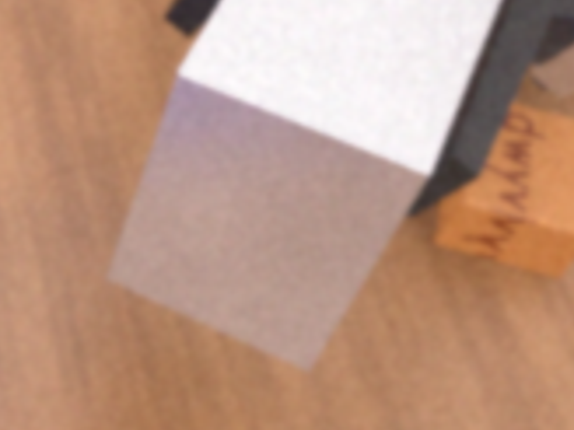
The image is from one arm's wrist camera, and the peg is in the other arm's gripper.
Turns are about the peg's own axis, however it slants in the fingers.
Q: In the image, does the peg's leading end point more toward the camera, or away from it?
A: Toward
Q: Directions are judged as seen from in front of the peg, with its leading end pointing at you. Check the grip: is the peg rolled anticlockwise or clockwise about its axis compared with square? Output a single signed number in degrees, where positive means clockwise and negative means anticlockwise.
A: -22
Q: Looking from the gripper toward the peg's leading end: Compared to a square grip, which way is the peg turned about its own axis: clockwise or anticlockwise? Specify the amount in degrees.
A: Clockwise, 22 deg
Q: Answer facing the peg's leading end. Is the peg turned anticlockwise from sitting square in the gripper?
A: Yes
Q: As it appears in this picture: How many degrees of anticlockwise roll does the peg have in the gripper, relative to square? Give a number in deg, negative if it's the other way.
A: 22
